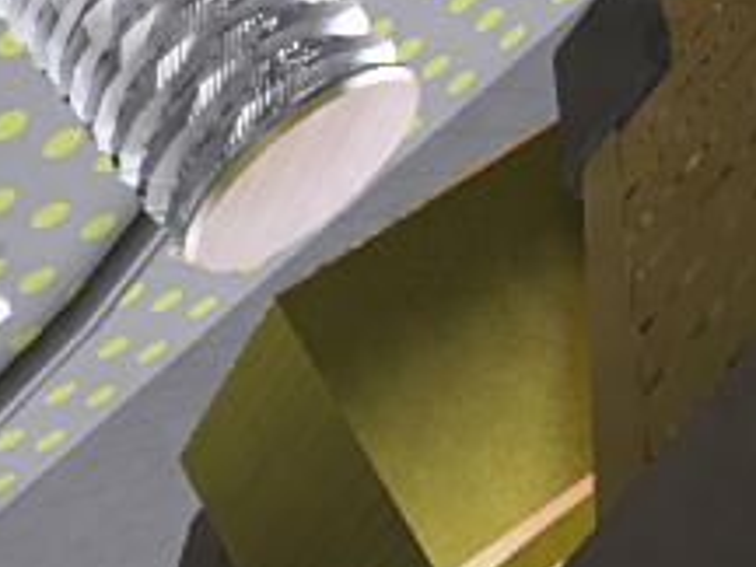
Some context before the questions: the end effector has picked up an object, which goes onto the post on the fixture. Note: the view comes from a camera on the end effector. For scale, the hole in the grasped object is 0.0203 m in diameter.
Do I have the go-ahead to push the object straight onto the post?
Not yet. Swing the object's back end 6.4° right and 2.4° away from the camera, pivoting on its leading end. Shift the object 1 mm left and 1 mm toward the camera. Then slide it straight on.
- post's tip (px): [311, 176]
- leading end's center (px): [431, 289]
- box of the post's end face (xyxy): [196, 78, 417, 271]
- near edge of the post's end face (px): [279, 138]
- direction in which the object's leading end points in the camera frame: [-0.55, -0.71, 0.44]
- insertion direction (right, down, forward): [-0.64, -0.66, 0.39]
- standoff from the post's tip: 11 mm
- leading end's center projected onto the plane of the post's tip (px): [330, 168]
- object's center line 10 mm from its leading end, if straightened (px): [533, 412]
